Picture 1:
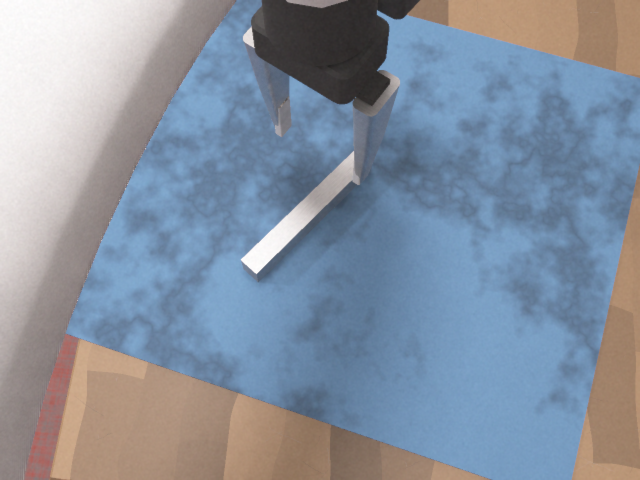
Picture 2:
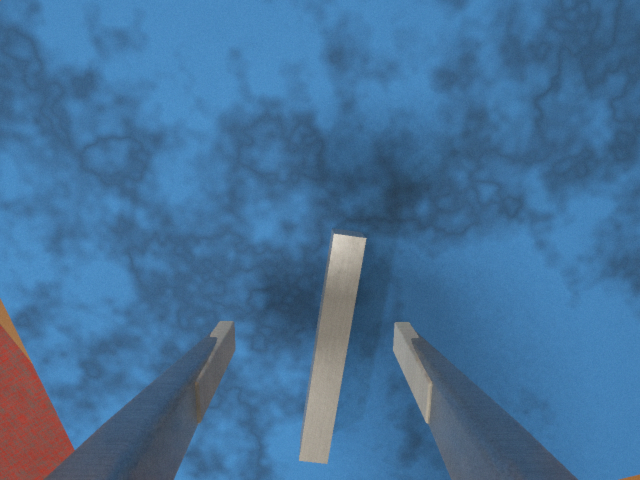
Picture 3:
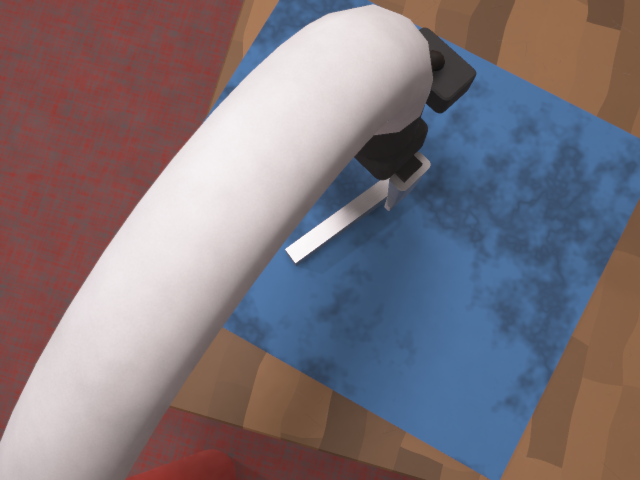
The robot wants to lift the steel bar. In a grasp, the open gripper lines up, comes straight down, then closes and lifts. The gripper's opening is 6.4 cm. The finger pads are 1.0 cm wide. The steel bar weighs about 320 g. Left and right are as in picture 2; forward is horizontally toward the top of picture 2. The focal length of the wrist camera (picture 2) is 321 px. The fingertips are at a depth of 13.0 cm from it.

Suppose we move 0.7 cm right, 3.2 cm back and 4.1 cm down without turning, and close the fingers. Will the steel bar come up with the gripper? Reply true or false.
true

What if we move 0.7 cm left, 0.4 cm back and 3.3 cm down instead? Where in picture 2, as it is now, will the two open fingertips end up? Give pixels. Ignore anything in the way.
(238, 311) and (364, 312)

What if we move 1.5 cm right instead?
(273, 335) and (431, 336)

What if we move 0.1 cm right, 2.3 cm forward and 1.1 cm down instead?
(242, 273) and (392, 274)
